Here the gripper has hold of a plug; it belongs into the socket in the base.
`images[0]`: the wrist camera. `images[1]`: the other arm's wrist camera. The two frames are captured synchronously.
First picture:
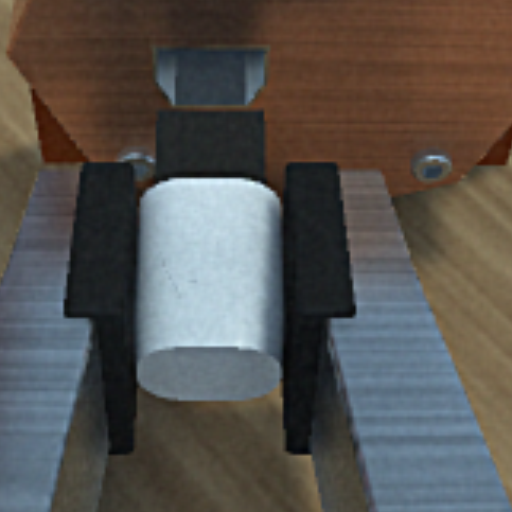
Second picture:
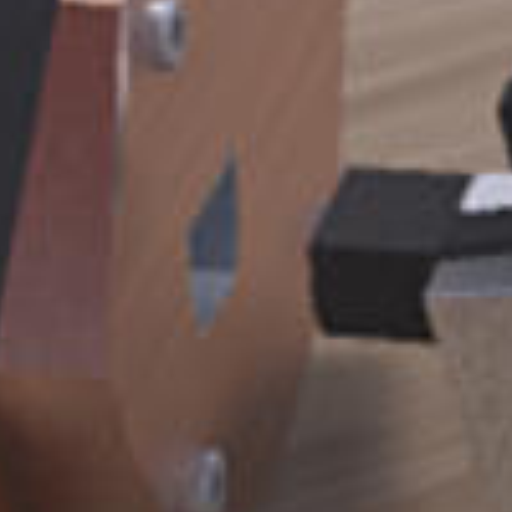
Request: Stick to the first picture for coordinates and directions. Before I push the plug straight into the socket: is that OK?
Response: Yes. It's lined up and straight, so slide it straight in.
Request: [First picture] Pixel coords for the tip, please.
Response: (210, 134)
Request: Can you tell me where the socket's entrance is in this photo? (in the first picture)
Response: (210, 77)
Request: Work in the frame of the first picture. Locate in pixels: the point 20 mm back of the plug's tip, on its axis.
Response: (209, 259)
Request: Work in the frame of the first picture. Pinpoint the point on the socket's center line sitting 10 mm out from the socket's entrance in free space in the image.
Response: (210, 132)
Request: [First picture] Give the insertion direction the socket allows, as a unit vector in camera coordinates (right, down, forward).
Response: [0.00, -0.84, 0.54]
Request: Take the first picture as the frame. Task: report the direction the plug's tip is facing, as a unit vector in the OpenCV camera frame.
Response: [0.01, -0.84, 0.54]
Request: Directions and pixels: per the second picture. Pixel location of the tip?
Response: (330, 255)
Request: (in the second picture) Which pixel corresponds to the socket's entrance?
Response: (215, 247)
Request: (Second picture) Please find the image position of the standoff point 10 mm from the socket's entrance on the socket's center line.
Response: (325, 255)
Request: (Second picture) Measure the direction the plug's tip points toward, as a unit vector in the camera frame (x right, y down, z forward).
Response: [-0.99, -0.06, 0.14]
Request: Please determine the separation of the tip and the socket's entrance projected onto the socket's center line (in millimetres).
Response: 10
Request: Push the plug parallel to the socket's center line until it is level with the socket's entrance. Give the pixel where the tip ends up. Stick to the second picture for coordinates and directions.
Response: (215, 247)
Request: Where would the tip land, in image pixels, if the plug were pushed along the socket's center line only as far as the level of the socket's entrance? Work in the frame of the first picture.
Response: (210, 77)
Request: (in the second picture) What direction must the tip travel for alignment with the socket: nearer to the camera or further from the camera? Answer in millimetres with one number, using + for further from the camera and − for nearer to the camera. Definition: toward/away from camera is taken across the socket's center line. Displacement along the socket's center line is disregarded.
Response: 0
